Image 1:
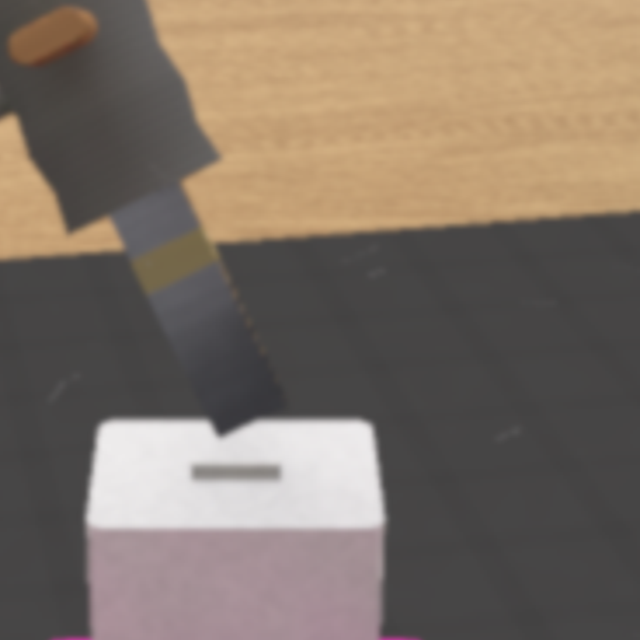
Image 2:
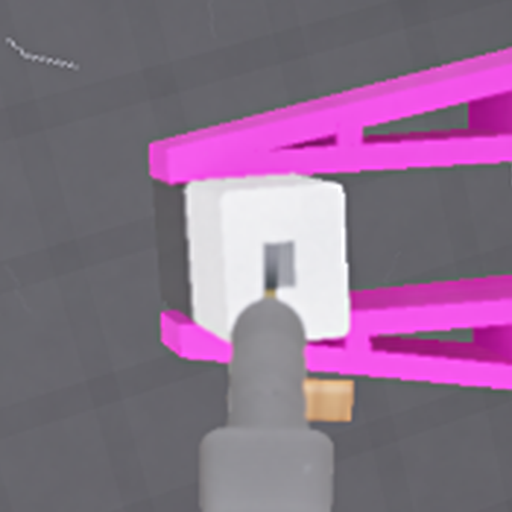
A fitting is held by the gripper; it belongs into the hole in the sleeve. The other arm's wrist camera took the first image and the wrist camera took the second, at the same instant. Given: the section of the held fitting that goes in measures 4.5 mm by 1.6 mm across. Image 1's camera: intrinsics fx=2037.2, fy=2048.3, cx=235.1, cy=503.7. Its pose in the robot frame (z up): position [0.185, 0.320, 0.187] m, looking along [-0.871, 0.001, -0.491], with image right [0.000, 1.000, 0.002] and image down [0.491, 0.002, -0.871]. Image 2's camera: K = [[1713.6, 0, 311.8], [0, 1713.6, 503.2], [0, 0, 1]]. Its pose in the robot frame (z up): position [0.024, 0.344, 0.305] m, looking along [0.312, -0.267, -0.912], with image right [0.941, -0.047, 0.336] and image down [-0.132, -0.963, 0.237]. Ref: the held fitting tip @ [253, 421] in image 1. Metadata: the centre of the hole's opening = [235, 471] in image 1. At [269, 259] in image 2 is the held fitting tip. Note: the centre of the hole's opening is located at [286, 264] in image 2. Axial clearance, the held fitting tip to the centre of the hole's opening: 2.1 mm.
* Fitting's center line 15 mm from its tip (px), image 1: [138, 184]
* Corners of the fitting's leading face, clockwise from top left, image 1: [220, 435], [288, 402], [287, 406], [217, 440]
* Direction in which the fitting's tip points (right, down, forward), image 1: [0.44, 0.89, 0.14]
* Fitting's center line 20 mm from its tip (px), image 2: [268, 374]
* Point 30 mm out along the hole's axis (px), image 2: [383, 302]
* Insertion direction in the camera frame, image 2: [-0.31, -0.24, 0.92]
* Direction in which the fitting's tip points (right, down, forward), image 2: [-0.01, -0.66, 0.75]
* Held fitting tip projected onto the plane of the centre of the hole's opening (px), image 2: [264, 256]
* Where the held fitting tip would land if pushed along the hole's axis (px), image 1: [253, 453]
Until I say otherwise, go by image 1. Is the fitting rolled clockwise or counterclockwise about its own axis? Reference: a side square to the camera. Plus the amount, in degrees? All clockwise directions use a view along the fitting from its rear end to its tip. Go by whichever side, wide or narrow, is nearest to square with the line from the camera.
6.8 deg clockwise
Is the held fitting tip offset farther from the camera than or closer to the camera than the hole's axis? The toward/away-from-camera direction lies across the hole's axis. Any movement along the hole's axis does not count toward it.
Farther
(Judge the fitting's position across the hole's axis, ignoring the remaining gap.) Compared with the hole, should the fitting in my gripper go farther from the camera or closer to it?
It should go closer to the camera.
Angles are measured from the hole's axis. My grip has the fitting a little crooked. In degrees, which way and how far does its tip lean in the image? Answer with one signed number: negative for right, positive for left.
-26.0°
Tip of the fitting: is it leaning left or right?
Right.
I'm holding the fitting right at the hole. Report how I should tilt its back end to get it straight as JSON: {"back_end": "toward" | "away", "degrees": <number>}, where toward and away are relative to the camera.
{"back_end": "toward", "degrees": 18.4}
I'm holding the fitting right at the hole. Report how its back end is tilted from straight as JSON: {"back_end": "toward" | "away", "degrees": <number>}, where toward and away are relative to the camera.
{"back_end": "away", "degrees": 18.4}
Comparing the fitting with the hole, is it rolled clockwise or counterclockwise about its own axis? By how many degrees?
0.0 deg
